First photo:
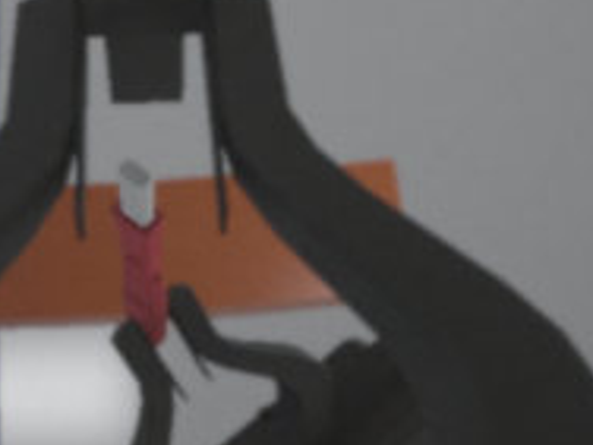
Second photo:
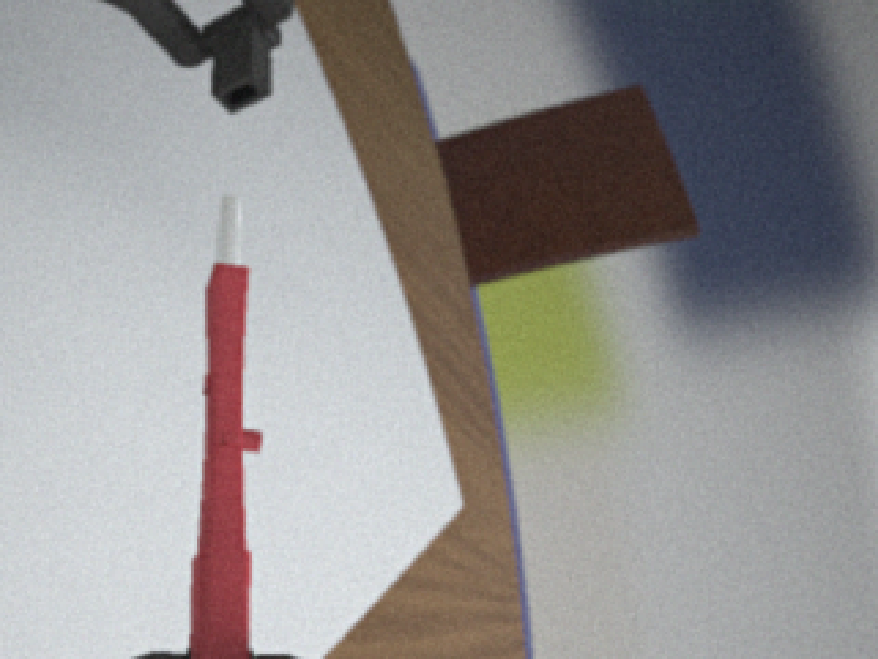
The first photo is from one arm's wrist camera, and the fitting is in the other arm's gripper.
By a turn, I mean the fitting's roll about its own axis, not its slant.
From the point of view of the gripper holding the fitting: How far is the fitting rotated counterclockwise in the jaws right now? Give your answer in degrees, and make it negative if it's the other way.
-12
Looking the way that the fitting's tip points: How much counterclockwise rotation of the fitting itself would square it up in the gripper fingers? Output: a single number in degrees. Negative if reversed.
12
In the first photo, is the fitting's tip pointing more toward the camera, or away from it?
Toward
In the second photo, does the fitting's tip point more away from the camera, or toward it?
Away
